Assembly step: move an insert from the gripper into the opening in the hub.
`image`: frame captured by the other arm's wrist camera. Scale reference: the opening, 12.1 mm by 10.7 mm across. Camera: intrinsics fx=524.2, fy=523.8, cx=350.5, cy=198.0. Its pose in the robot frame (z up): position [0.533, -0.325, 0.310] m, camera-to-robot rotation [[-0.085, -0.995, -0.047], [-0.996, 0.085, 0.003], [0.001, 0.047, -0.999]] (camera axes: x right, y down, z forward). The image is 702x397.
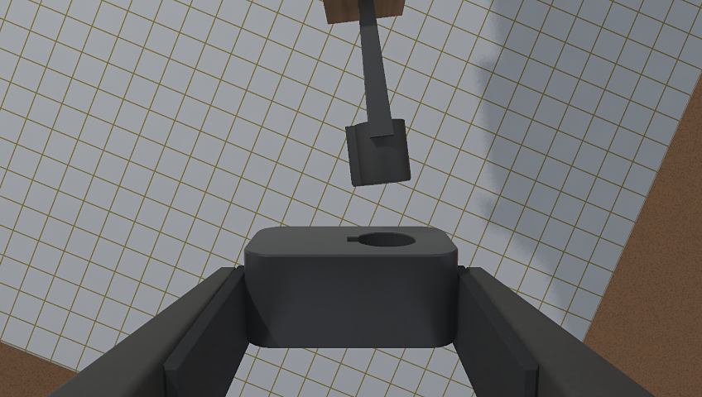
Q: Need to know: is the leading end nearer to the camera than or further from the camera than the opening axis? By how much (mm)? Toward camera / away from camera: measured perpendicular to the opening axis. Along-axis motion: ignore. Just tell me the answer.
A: 2 mm further
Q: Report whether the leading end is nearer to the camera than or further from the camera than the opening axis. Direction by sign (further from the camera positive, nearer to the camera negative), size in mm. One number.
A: 2
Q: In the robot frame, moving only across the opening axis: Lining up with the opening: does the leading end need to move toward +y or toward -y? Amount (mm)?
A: 0 mm
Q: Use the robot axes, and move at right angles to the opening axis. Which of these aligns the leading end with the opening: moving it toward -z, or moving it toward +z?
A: +z
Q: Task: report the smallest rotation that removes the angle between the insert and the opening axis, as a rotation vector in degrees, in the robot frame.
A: [0, -10, -7]
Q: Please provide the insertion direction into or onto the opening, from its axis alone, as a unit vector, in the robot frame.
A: [-0.99, 0.08, -0.12]
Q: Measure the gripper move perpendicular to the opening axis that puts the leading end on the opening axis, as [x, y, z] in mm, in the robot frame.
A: [-0.3, 0.1, 2.3]
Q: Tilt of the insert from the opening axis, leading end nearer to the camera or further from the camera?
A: nearer
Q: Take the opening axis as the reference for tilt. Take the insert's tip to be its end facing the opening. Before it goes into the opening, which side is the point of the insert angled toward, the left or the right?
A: It's angled toward the right.
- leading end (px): x=385, y=183
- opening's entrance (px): x=385, y=239
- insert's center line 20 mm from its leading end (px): x=373, y=73
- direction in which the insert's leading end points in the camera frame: [0.11, 0.99, 0.00]
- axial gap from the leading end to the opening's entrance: 10 mm
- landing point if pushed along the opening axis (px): x=385, y=236
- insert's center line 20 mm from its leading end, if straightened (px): x=387, y=70
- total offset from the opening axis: 2 mm
